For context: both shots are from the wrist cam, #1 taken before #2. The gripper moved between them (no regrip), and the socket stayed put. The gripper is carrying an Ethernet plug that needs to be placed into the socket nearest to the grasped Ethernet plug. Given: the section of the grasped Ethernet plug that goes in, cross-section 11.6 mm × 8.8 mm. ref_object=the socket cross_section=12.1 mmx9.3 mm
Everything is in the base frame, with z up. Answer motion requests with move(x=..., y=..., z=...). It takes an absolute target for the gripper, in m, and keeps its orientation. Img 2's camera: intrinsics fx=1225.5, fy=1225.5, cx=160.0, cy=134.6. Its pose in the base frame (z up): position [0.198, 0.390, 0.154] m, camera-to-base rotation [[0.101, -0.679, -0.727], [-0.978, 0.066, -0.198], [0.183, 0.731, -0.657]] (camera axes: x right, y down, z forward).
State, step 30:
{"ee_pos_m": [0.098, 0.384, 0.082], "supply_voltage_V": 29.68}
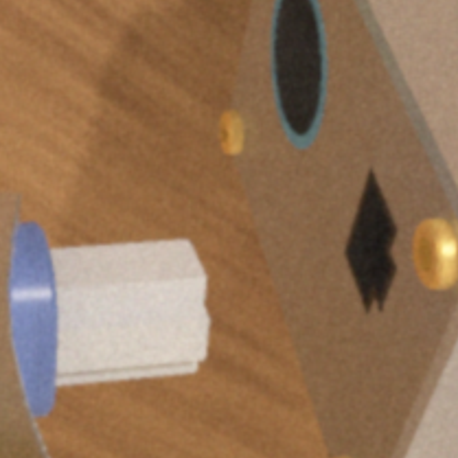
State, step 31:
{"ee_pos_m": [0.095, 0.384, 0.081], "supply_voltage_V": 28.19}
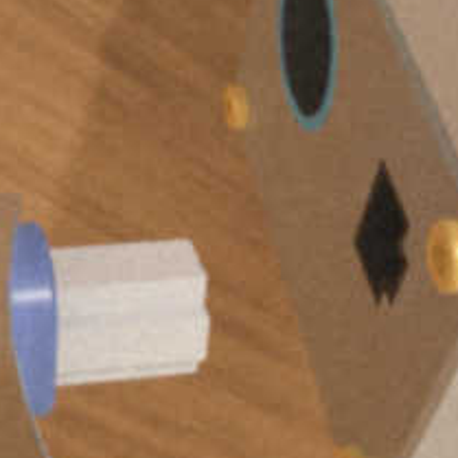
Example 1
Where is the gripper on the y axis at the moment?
0.384 m
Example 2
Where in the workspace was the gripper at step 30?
[0.098, 0.384, 0.082]
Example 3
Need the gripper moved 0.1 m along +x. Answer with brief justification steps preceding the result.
Now at [0.095, 0.384, 0.081]
Move by [0.100, 0.000, 0.000]
x: 0.095 + 0.100 = 0.195
y: 0.384 + 0.000 = 0.384
z: 0.081 + 0.000 = 0.081
=> move(x=0.195, y=0.384, z=0.081)
